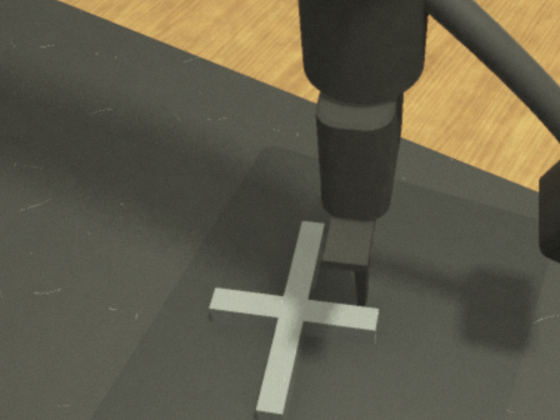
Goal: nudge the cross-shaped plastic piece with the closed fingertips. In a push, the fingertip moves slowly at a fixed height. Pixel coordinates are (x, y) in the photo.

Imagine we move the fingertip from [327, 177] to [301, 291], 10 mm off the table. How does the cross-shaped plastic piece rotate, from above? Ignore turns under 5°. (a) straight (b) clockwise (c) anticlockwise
a
